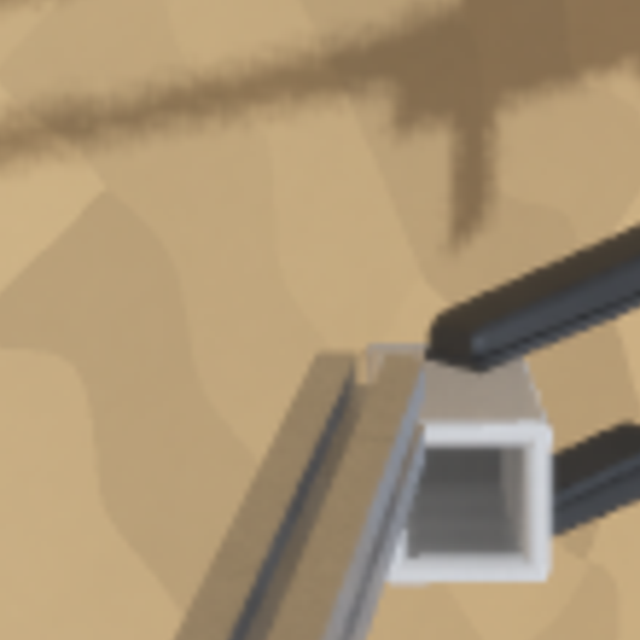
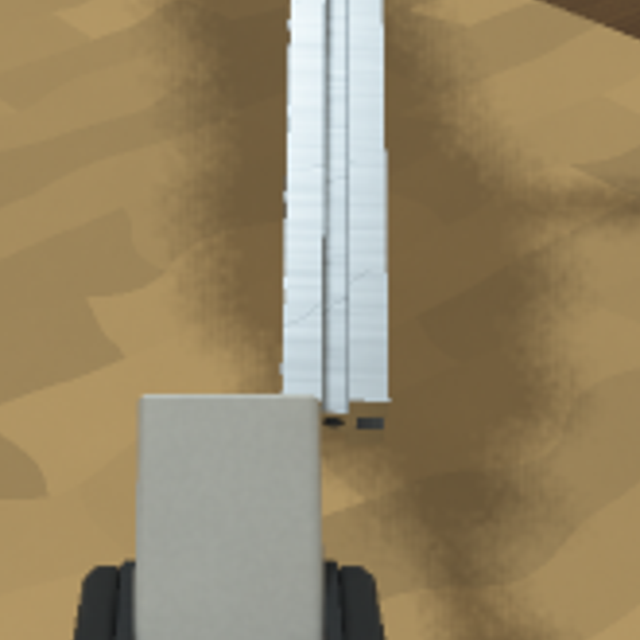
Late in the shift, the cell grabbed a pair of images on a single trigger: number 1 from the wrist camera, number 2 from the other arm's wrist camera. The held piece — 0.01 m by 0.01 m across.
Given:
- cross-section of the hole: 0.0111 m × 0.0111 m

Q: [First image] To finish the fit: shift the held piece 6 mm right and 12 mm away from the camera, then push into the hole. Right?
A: No. Swing the held piece's tail end 10° right and 5° away from the camera, pivoting on its tip. Then make that move, and push it straight in.

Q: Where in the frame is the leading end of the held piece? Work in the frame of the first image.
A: [370, 406]

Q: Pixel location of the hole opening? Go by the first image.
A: [464, 503]

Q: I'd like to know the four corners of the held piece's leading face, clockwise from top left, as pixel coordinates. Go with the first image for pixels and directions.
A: [317, 350], [426, 357], [424, 462], [316, 455]

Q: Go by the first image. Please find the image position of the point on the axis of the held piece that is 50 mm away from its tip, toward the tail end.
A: [288, 608]

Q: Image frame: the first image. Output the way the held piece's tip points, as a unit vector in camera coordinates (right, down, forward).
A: [0.20, -0.14, 0.97]

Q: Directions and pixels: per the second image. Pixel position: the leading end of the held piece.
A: [333, 422]

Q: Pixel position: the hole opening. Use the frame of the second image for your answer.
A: [229, 413]

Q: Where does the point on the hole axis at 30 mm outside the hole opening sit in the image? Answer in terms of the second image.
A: [229, 104]

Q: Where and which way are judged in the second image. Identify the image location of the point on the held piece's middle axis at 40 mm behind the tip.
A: [334, 71]

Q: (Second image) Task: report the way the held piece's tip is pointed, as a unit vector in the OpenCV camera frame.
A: [-0.04, 0.77, -0.64]

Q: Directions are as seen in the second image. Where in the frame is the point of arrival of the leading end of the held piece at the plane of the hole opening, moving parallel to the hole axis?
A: [333, 435]

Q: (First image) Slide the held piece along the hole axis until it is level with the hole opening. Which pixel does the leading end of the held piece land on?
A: [370, 402]

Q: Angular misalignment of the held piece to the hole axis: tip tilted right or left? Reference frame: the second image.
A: Left

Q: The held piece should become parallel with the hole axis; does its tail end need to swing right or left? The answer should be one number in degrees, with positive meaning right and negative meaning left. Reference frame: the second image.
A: -2
